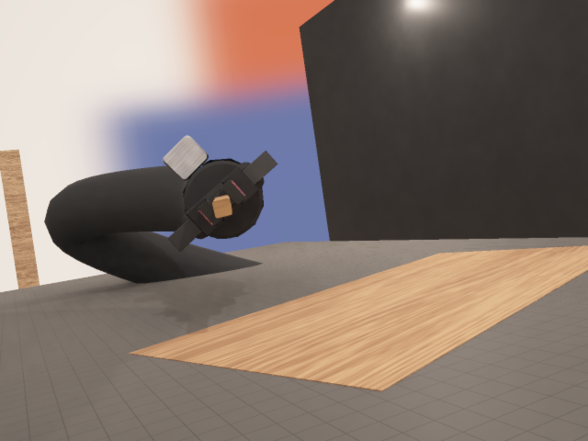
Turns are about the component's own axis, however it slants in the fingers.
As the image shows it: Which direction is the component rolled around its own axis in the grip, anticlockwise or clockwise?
Clockwise
